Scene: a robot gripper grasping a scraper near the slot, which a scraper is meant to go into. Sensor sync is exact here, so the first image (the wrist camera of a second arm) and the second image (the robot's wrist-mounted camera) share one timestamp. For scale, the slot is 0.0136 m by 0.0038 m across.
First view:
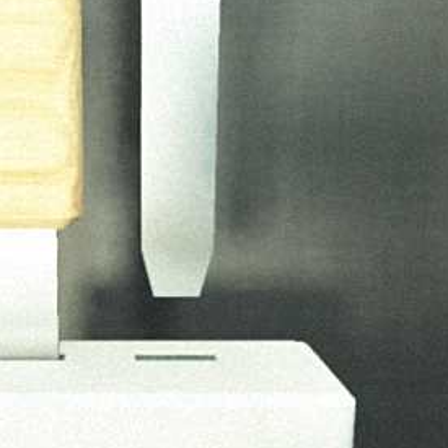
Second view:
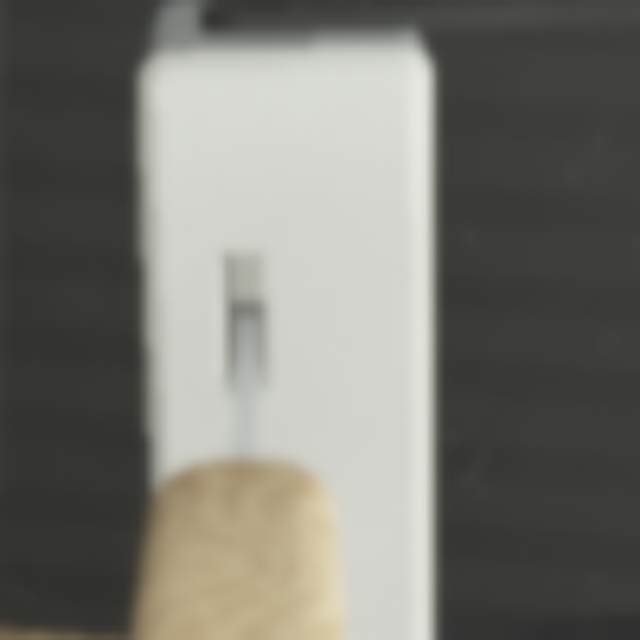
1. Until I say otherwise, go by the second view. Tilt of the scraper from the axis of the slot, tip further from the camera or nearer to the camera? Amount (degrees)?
0.0 degrees

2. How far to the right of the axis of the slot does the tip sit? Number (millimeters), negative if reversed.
0.7

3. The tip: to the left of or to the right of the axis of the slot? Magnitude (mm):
0.7 mm right
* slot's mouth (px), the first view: [175, 356]
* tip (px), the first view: [176, 295]
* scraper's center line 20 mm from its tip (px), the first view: [178, 174]
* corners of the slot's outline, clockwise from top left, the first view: [135, 352], [213, 352], [216, 360], [135, 360]
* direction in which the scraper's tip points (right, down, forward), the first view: [0.00, 0.98, 0.18]
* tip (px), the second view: [250, 356]
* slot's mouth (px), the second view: [244, 323]
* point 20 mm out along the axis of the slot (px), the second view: [242, 387]
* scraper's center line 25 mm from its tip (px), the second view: [248, 445]
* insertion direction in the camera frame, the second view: [0.04, -0.30, 0.95]
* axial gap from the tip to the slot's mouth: 10.8 mm
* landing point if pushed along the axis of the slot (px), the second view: [251, 323]
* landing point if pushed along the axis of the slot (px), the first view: [175, 357]

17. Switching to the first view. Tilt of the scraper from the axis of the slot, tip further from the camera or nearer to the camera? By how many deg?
0.0 degrees

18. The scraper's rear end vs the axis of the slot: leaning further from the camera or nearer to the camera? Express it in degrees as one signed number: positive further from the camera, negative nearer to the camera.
0.0
